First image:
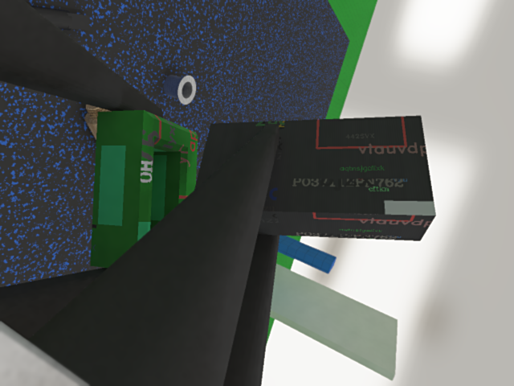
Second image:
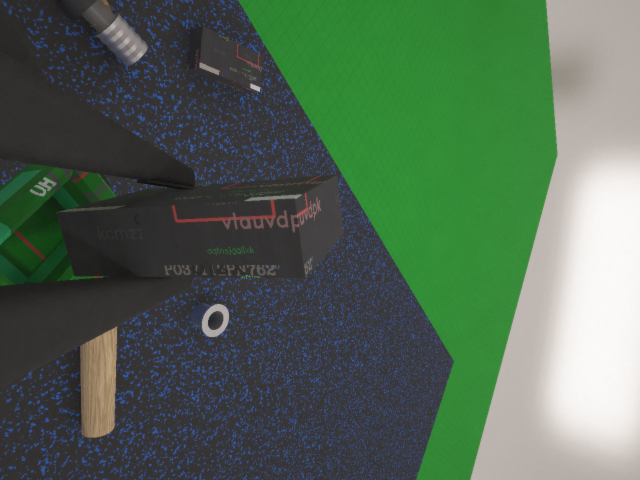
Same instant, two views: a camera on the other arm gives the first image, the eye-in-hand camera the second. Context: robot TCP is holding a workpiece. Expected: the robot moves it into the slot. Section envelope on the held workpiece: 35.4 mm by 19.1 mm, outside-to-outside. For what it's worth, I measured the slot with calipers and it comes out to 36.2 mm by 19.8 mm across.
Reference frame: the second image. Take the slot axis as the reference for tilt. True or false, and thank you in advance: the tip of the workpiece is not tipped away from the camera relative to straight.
True

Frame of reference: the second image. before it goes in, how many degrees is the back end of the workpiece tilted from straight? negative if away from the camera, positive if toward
-2.7°

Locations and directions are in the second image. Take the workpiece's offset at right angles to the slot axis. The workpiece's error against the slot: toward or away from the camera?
Away

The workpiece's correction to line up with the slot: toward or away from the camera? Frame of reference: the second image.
Toward

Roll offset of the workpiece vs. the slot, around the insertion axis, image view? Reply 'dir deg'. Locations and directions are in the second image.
cw 28.2

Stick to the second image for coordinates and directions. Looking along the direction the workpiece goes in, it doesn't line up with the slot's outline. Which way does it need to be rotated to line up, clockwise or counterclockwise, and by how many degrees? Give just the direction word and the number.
counterclockwise 28.2

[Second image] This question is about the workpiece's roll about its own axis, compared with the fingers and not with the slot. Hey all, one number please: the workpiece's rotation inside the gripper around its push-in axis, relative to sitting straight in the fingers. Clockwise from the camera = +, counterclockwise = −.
-16.8°

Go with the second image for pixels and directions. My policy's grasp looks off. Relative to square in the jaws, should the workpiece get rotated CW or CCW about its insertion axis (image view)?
CW

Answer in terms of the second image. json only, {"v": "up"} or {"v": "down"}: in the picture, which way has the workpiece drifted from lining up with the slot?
{"v": "up"}
